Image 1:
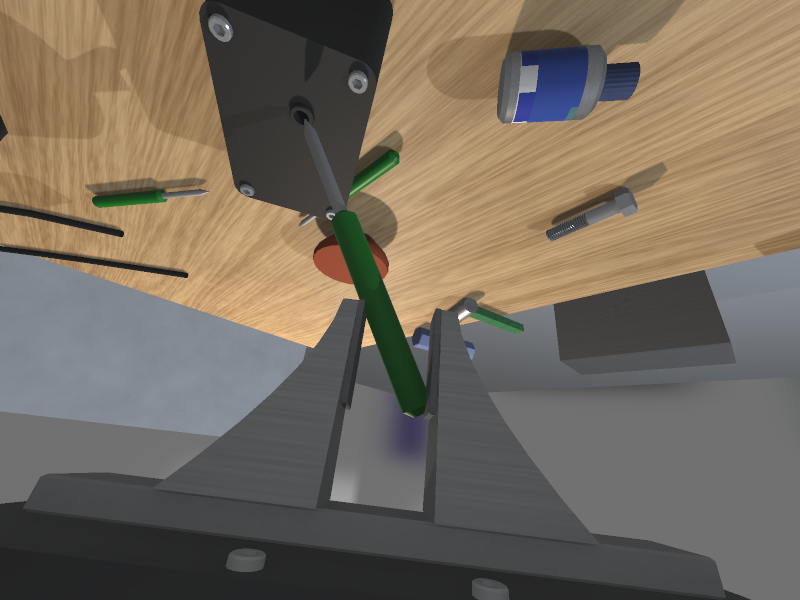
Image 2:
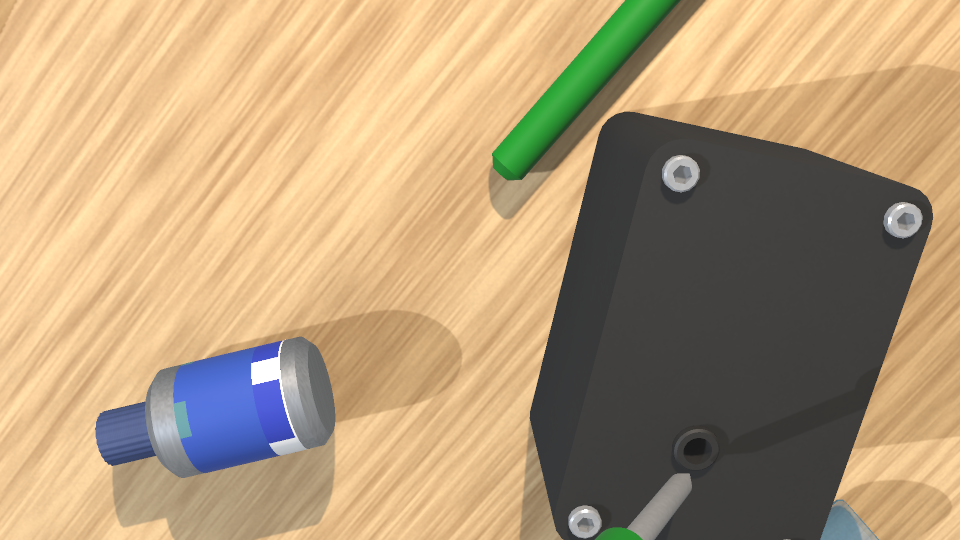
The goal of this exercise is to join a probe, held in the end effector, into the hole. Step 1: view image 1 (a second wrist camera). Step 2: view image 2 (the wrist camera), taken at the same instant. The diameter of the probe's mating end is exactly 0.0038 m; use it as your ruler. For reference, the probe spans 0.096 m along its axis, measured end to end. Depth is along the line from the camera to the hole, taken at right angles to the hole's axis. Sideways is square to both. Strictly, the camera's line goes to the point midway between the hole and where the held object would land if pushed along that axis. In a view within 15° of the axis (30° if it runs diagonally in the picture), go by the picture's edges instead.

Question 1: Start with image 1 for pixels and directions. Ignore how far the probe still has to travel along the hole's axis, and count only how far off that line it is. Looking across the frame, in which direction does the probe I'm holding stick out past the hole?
To the right.
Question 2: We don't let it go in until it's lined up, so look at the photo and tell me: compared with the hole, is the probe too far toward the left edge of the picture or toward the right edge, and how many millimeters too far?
Toward the right edge, 1.2 mm
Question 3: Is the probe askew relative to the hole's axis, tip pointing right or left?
left
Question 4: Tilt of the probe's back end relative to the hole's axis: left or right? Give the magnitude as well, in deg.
right, 30 degrees
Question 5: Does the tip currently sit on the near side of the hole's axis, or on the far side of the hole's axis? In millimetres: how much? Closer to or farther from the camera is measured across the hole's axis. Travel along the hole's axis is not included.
near side, 3.3 mm
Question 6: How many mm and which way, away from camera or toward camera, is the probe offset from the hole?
3.3 mm toward the camera.
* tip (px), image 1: (304, 119)
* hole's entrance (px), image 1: (301, 117)
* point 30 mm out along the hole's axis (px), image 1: (276, 184)
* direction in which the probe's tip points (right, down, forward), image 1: [-0.37, -0.91, 0.21]
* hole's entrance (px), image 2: (697, 451)
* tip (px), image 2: (688, 475)
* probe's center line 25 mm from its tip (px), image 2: (647, 525)
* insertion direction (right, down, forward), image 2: [-0.05, -0.27, 0.96]
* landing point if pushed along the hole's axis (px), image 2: (682, 464)
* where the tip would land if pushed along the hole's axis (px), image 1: (307, 112)
